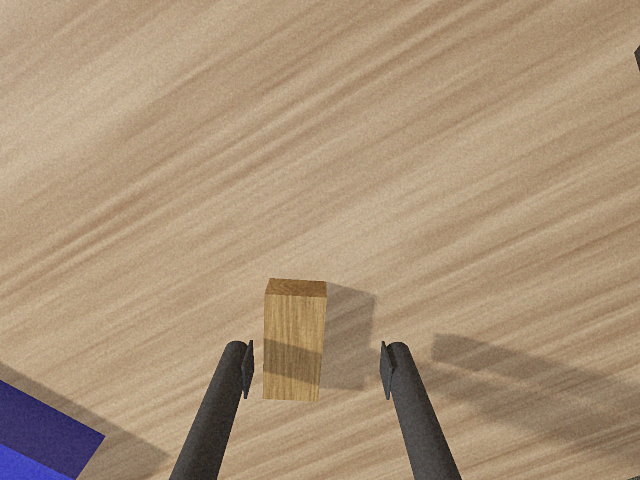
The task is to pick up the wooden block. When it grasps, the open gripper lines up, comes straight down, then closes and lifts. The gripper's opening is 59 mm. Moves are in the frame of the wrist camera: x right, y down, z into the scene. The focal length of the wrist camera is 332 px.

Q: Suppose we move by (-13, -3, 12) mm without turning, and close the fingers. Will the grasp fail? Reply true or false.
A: false
